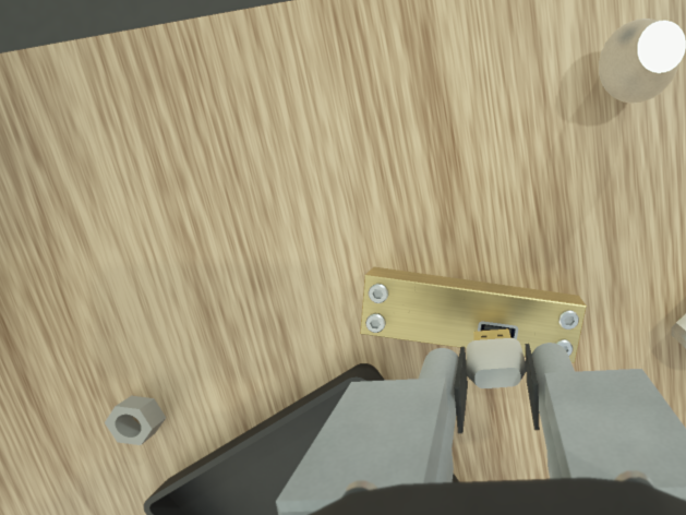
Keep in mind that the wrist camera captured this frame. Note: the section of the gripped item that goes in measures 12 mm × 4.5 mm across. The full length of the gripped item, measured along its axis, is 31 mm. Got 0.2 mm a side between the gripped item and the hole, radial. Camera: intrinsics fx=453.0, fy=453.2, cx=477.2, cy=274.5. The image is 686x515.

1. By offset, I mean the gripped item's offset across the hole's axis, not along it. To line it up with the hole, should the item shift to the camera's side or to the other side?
the other side
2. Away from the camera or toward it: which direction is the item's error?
Toward the camera.
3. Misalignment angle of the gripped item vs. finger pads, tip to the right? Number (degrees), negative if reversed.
-3
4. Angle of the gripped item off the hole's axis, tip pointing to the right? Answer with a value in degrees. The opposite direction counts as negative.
-2
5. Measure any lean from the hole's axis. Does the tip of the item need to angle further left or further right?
Further right
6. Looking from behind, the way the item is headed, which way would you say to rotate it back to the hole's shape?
Clockwise.
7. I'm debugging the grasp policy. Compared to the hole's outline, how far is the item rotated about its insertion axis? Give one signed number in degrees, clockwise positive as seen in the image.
-12°
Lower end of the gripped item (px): (491, 336)
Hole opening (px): (497, 332)
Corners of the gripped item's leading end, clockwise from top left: (473, 331), (508, 328), (509, 341), (474, 343)
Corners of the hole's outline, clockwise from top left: (481, 323), (515, 328), (513, 341), (479, 336)
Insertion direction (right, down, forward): [0.01, -0.24, 0.97]
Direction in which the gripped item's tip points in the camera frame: [-0.03, -0.23, 0.97]
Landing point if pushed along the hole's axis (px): (491, 330)
